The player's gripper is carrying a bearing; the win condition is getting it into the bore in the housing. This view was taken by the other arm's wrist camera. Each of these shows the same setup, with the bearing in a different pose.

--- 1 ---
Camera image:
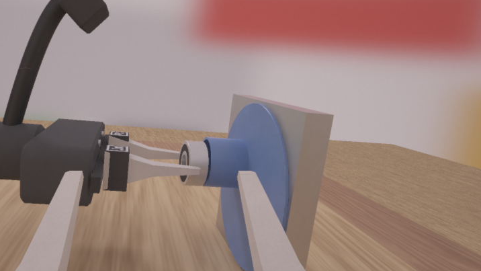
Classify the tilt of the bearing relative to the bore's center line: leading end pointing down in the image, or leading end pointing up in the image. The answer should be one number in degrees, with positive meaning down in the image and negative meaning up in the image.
-0.5
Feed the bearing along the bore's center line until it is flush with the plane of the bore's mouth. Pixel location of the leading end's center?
[204, 164]

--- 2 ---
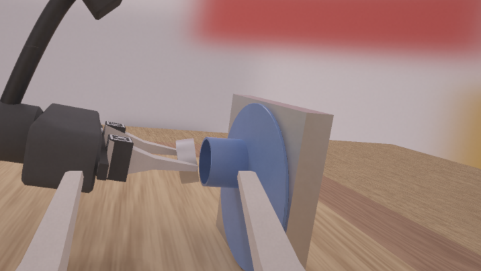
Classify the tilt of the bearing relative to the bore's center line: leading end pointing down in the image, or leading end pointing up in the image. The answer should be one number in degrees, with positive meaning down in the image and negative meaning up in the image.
-10.9
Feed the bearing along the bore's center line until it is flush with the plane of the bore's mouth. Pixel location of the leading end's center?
[203, 160]

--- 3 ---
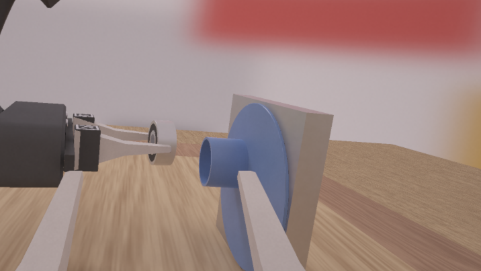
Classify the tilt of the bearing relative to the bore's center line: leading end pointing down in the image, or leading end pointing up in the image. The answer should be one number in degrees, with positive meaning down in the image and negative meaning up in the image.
-1.8
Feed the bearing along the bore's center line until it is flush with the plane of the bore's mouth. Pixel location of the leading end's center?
[205, 145]

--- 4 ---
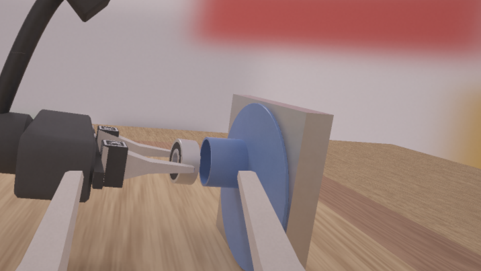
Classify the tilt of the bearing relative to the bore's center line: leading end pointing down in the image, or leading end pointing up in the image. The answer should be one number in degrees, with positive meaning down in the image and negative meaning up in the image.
2.3
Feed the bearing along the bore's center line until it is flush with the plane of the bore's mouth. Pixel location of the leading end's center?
[204, 163]
